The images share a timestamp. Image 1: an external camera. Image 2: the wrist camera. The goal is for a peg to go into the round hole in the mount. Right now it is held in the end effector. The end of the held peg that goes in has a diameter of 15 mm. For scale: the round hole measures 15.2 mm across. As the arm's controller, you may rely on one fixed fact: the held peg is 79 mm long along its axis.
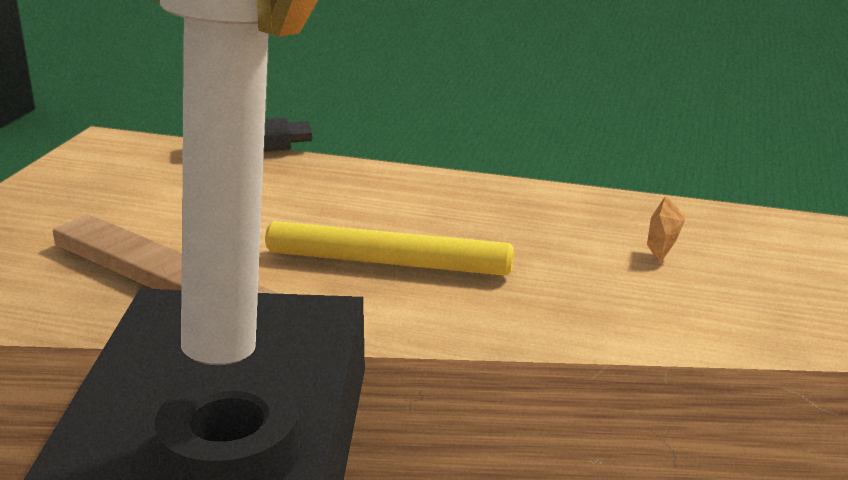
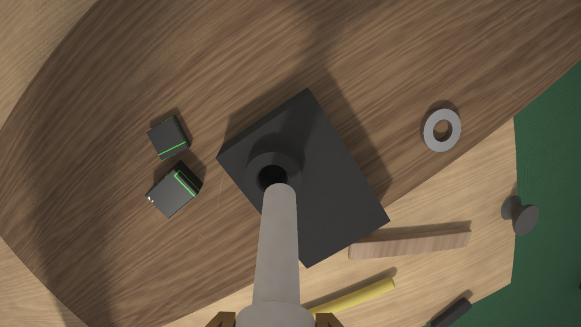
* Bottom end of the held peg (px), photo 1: (218, 348)
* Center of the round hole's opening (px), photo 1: (226, 415)
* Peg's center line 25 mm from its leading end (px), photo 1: (221, 237)
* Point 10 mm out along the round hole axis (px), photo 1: (223, 375)
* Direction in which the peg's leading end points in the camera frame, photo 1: [-0.10, 0.91, 0.39]
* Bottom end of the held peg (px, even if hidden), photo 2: (279, 195)
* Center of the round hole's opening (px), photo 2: (272, 179)
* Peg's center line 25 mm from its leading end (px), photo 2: (278, 229)
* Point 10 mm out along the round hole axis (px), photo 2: (272, 187)
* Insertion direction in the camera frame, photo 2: [-0.03, -0.36, 0.93]
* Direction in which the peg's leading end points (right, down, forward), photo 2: [0.00, -0.46, 0.89]
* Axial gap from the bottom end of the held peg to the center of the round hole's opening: 13.9 mm
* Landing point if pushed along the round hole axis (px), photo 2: (279, 183)
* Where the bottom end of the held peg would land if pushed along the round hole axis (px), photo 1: (223, 404)

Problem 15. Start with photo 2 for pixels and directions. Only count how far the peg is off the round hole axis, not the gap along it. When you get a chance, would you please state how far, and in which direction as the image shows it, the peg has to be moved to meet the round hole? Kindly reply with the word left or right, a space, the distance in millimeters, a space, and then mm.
left 3.5 mm

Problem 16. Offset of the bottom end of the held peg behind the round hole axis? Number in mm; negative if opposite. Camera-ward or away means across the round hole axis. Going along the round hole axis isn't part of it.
2.2

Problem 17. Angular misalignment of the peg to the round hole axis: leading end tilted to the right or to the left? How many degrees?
Right, 1.8 degrees

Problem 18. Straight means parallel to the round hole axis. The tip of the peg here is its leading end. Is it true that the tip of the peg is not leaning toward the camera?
No

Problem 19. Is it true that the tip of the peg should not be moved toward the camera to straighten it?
Yes
